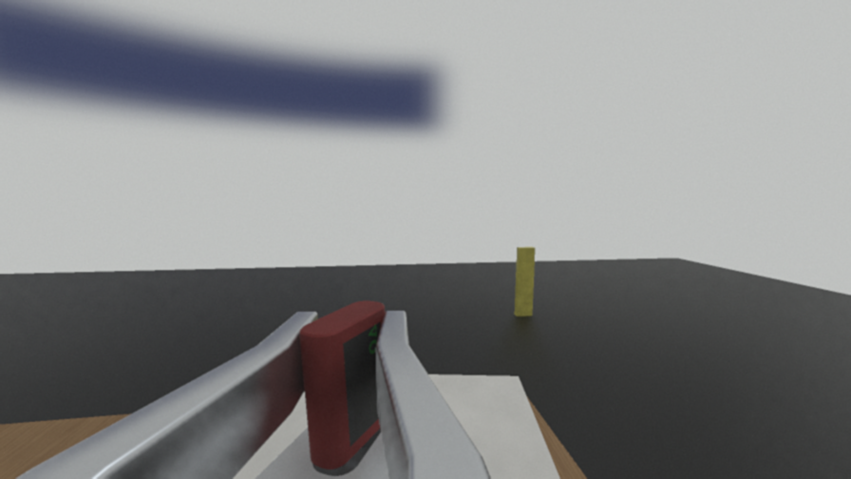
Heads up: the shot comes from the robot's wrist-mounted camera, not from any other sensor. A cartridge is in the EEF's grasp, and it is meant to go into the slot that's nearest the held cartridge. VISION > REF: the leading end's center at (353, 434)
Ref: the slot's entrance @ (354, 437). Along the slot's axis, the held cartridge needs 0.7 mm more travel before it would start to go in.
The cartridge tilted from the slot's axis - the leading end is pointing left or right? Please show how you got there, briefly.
Leading end at (353, 434)
30 mm back along its center line: (348, 361)
If it were straight, that would be at (351, 360)
The difference has a component of 3.3 px left
At about 2.78 px/mm, that's 3.3 / 2.78 = 1.2 mm
Its top leans asin(1.2 / 30) = 2° that way, so its leading end points right
So: Right
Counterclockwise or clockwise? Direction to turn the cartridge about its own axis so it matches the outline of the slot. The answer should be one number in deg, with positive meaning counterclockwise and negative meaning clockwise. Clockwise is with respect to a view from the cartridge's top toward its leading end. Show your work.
Across its leading end, its midline runs from (339, 429) to (368, 440)
Matched to the slot, that would run from (338, 431) to (369, 438)
So it's rolled about 9° clockwise
So: 9
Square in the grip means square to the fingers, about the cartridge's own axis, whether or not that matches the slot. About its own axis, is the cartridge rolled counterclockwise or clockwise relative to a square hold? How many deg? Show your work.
Across its leading end, its midline runs from (339, 429) to (368, 440)
Square in the fingers, that would run from (335, 435) to (371, 433)
So it's rolled about 30° clockwise
So: 30 degrees clockwise
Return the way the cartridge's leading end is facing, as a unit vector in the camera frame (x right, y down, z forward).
[0.03, 0.99, 0.14]
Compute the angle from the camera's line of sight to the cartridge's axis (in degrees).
54
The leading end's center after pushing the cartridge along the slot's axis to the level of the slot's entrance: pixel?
(353, 436)
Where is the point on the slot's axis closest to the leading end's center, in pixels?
(354, 435)
